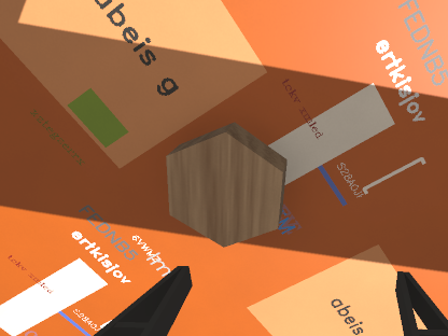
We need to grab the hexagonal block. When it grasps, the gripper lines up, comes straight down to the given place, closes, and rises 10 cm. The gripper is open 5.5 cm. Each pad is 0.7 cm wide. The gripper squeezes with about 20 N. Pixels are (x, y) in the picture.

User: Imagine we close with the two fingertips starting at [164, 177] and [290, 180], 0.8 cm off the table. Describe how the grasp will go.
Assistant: It's held firmly, and lifts cleanly.
